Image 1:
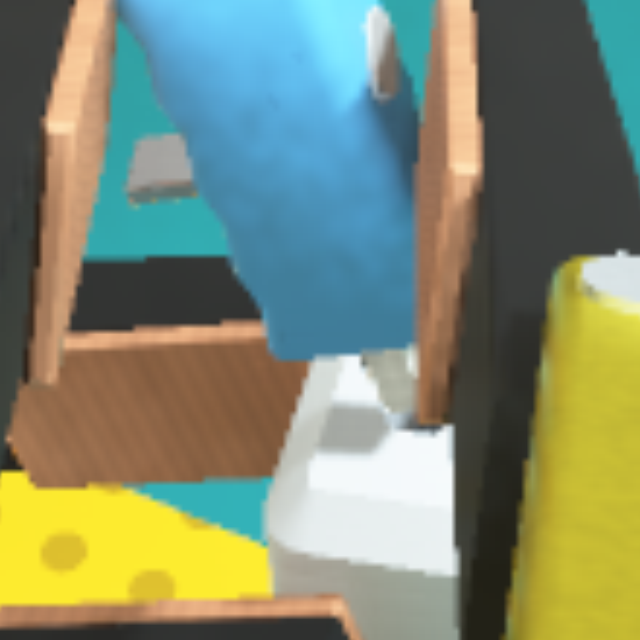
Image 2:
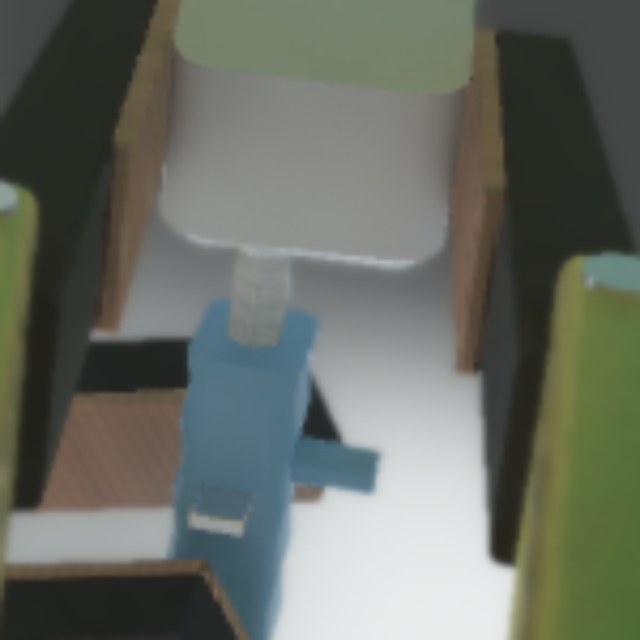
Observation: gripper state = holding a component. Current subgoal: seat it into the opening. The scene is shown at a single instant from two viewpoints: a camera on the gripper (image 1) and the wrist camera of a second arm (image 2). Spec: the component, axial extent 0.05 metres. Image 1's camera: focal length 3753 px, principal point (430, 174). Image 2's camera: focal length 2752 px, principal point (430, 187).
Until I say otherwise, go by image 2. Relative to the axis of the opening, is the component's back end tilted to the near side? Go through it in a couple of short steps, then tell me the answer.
Tip at (265, 247)
20 mm back along its center line: (235, 499)
If it were straight, that would be at (241, 459)
The difference has a component of 48.0 px to the near side
At about 9.47 px/mm, that's 48.0 / 9.47 = 5.1 mm
Its back end leans asin(5.1 / 20) = 15° that way, so its tip points to the far side
Final answer: Yes
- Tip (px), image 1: (412, 386)
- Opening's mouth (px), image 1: (422, 401)
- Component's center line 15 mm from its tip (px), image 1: (323, 177)
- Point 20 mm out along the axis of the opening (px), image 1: (404, 126)
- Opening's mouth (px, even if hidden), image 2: (298, 213)
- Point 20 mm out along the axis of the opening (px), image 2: (272, 429)
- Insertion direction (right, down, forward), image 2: [0.12, -0.79, -0.60]
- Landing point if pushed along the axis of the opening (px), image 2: (269, 208)
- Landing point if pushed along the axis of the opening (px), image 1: (415, 430)
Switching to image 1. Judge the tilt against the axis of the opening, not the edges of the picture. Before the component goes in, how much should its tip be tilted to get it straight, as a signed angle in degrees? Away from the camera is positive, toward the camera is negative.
+4°
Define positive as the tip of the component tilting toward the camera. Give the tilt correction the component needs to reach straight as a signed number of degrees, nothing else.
-4
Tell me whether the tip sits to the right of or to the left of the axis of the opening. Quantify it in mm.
Left, 0.5 mm
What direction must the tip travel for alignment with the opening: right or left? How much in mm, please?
Right, 0.5 mm
